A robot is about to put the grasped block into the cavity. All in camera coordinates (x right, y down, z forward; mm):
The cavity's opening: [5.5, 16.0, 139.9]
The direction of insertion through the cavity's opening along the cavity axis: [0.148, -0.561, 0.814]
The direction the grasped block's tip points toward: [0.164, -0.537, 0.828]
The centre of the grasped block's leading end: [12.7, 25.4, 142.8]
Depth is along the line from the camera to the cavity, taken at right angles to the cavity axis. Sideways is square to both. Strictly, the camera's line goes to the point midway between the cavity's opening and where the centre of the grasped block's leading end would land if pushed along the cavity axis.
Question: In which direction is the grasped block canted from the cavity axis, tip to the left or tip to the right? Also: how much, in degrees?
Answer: right, 1.1 degrees
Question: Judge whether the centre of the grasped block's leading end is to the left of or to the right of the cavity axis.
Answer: right
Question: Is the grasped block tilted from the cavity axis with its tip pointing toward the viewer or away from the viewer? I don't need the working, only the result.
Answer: away
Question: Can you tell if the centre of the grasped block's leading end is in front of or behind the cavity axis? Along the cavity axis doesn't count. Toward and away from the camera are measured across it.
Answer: behind
